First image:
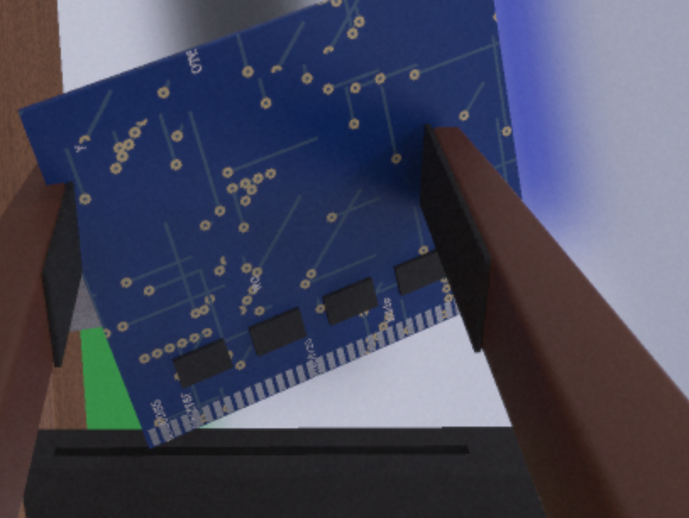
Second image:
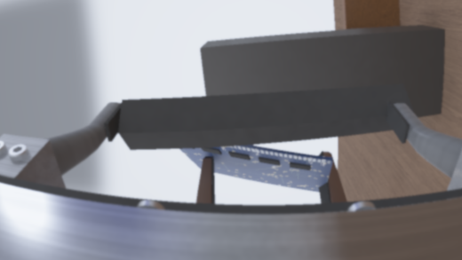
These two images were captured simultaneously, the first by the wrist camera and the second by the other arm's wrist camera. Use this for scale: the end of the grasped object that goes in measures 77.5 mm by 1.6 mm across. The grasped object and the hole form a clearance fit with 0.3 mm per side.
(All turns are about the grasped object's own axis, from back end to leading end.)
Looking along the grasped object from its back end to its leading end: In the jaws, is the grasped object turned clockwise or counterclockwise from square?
Counterclockwise

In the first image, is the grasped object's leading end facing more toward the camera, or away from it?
Away

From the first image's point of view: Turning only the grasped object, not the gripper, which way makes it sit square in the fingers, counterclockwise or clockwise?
Clockwise
